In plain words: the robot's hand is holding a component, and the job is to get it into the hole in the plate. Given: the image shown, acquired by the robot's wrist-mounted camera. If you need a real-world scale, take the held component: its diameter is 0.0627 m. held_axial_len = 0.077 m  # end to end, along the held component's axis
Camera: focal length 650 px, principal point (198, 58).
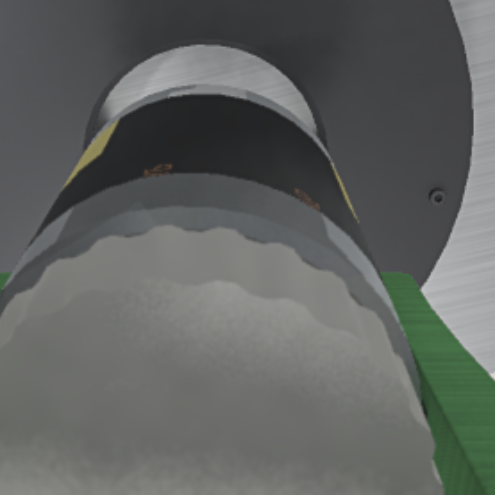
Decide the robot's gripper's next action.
It's lined up and straight, so slide it straight in.

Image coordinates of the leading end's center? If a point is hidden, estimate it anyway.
(206, 212)

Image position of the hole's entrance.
(205, 158)

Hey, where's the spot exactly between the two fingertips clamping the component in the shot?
(198, 282)

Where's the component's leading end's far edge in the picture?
(203, 324)

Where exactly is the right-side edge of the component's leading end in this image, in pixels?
(333, 216)

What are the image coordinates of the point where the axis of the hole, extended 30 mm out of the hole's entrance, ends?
(203, 205)

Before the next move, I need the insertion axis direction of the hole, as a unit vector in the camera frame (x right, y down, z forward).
[0.02, -0.22, 0.98]

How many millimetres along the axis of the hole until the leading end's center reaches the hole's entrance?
33.0 mm

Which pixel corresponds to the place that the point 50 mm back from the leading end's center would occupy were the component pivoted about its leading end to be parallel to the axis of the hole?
(203, 355)

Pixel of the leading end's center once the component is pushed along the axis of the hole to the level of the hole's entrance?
(207, 159)
